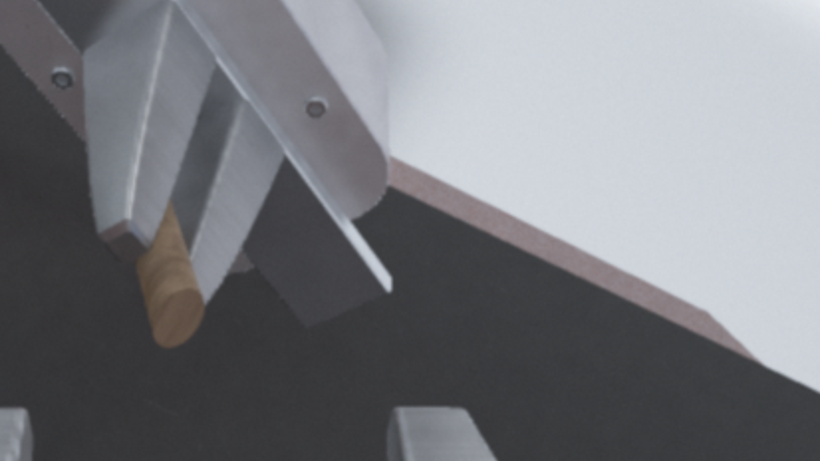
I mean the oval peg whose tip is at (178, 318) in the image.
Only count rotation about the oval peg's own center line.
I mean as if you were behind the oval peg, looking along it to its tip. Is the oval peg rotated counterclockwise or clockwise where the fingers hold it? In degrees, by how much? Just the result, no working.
Clockwise, 25°
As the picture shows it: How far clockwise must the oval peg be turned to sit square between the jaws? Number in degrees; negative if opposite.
25
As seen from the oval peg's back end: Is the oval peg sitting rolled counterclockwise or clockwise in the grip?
Clockwise
